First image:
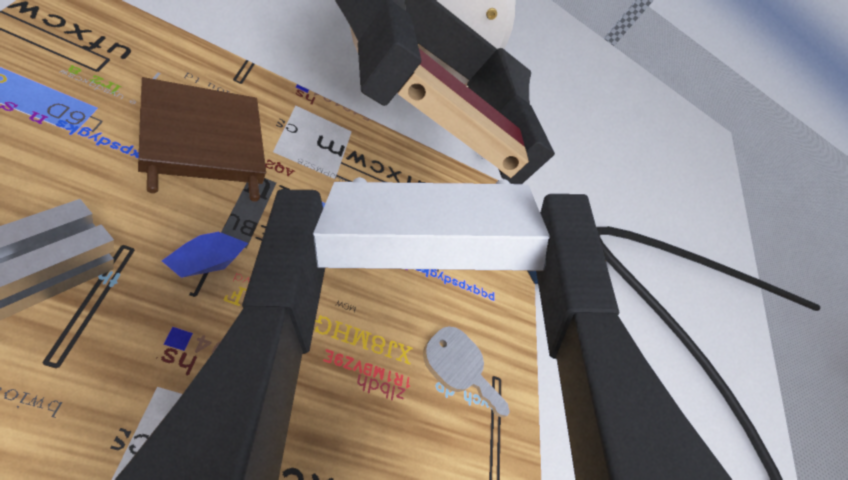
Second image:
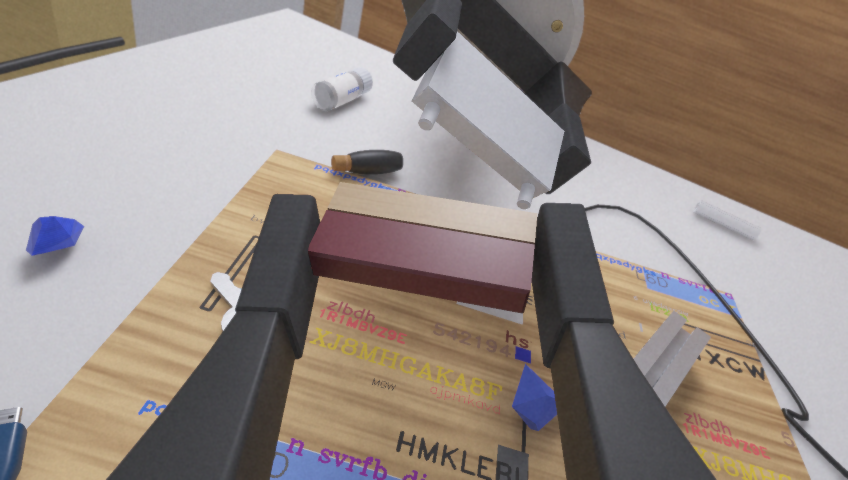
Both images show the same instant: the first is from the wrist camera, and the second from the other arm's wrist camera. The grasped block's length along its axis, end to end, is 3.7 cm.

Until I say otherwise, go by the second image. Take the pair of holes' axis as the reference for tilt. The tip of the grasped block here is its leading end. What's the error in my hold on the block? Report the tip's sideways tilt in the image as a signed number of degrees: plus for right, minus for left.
-5°
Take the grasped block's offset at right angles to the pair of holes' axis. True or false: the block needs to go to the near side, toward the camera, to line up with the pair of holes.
True
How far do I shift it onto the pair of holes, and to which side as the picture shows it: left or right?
8.1 mm to the left
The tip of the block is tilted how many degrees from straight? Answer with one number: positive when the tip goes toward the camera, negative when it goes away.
-9°
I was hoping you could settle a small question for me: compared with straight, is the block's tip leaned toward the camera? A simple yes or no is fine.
No
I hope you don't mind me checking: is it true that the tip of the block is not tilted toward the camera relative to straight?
Yes
